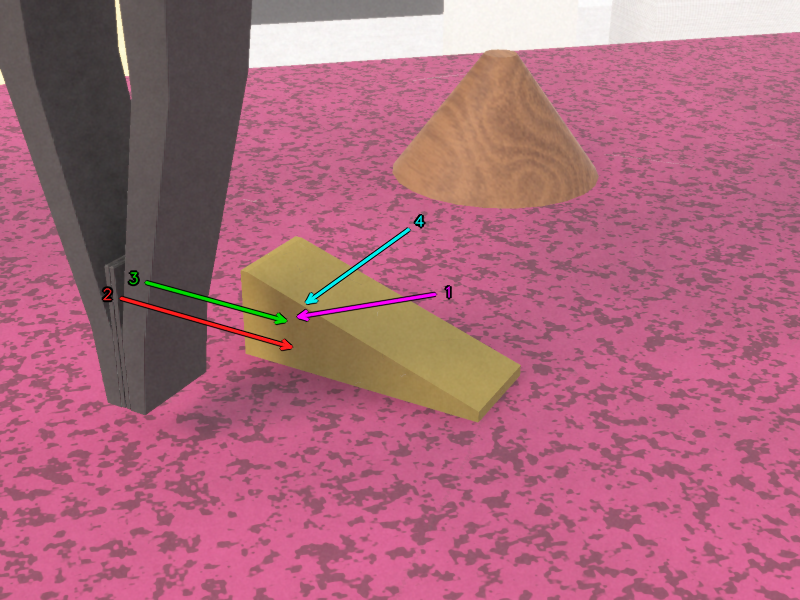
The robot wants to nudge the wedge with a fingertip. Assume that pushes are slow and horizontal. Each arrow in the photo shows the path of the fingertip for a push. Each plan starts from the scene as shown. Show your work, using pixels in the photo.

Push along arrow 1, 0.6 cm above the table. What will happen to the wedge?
Center of mass: (351, 327)
Path: (434, 294) to (298, 316)
Looking along the push, its line passes 1.6 cm right of the center of mass.
Pushing on the right turns it counterclockwise.
Answer: It slides, and turns counterclockwise by about 20° (seen from above).

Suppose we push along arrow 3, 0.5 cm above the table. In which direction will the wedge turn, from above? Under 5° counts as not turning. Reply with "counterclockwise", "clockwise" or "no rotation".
Center of mass: (351, 327)
Path: (146, 282) to (284, 320)
The line of the push goes through the center of mass.
That leaves almost no lever to turn it.
Answer: no rotation
